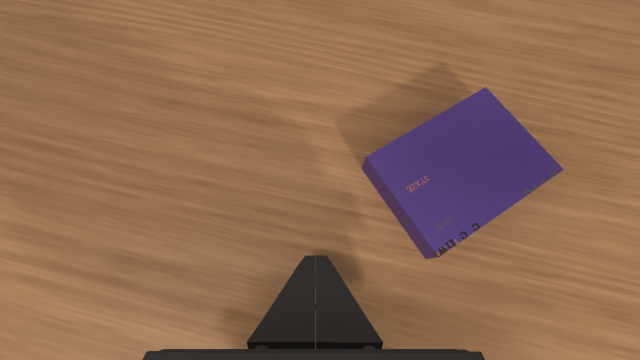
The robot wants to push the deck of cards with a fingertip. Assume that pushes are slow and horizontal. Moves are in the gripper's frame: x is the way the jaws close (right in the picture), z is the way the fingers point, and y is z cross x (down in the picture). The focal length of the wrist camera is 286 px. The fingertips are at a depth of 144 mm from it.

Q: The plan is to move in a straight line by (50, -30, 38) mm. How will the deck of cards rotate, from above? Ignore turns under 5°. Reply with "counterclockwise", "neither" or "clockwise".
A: clockwise
